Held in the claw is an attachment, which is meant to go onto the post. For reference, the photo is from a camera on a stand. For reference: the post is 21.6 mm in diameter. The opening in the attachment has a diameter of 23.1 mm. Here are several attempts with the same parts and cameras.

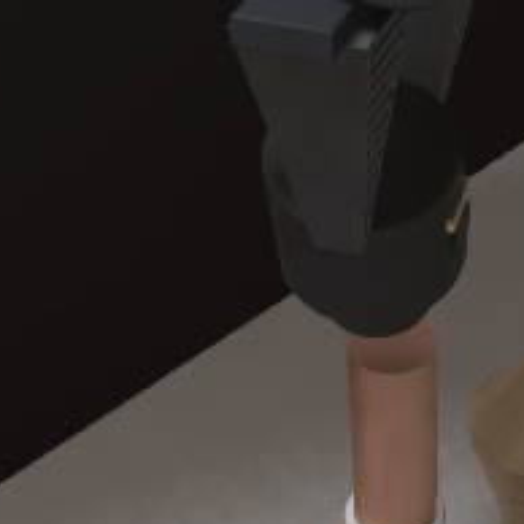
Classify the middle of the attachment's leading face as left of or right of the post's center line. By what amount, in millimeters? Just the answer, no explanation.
left, 2.9 mm
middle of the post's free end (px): x=392, y=341
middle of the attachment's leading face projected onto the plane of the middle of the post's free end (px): x=379, y=336

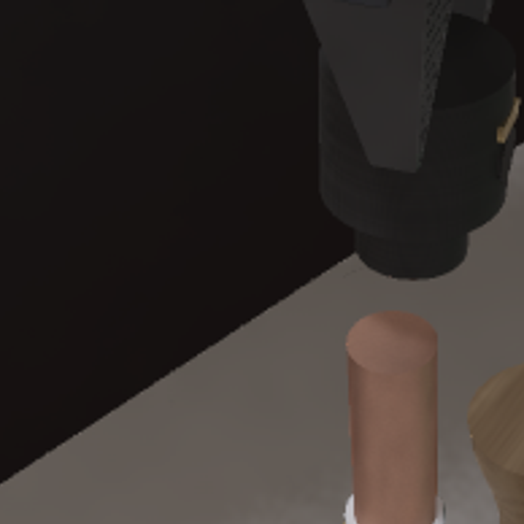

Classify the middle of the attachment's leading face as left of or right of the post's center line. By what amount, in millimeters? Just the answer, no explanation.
right, 4.7 mm
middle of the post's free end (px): x=392, y=341
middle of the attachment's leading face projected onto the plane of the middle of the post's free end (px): x=411, y=315

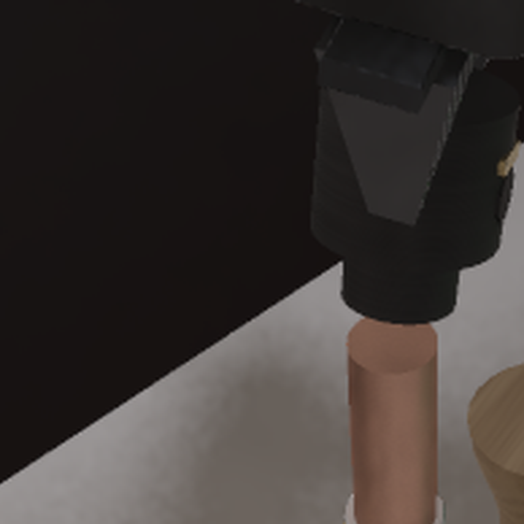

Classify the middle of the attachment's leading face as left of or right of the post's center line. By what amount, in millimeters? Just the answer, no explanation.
right, 1.5 mm
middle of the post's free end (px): x=392, y=341
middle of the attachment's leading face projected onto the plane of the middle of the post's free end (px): x=399, y=368
